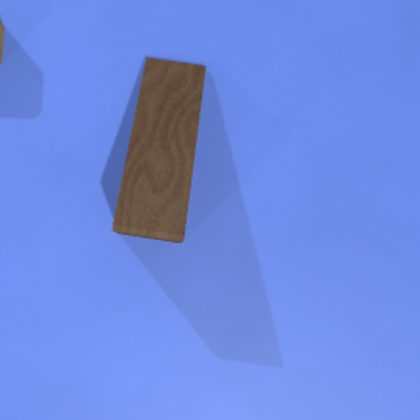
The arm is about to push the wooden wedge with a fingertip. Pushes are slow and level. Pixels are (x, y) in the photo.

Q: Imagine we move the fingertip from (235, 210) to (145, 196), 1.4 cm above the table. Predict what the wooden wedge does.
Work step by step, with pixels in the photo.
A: In the photo, it goes mostly left.
The center of mass is at (158, 170).
The push's line passes below the center of mass.
Pushing left, below the center of mass, turns it clockwise.
Answer: It slides, and turns clockwise by about 35° (seen from above).
